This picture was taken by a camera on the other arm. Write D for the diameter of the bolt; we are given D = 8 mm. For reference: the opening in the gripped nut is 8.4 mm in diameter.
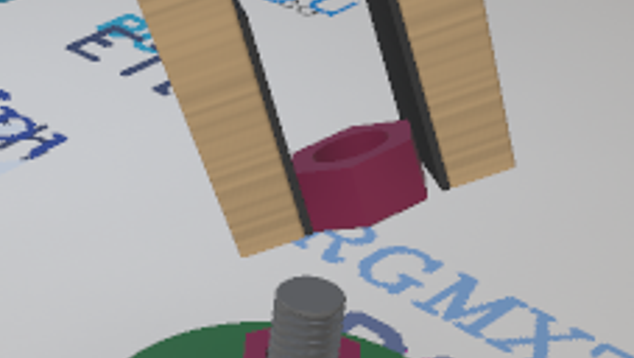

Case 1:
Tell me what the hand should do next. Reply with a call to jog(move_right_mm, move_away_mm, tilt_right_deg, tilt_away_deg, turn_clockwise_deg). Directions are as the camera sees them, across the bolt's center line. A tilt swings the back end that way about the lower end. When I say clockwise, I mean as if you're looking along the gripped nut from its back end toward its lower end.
jog(-4.7, -0.9, 24, -11, 0)

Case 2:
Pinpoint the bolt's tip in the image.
[311, 294]

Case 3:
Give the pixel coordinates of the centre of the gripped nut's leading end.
[368, 205]

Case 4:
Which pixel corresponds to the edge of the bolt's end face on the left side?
[276, 289]

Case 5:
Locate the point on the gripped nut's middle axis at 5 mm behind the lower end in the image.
[355, 162]

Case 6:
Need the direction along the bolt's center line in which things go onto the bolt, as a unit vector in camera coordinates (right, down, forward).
[-0.05, 0.79, 0.61]

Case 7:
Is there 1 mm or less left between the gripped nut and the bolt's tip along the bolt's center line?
No

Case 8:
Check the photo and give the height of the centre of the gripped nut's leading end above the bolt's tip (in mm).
11.3 mm

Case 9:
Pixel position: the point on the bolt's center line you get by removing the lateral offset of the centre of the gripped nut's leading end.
[323, 204]

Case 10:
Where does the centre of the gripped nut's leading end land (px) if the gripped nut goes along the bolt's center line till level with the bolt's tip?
[354, 295]

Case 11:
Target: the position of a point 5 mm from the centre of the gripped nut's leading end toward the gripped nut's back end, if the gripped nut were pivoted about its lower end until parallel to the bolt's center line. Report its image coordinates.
[374, 164]
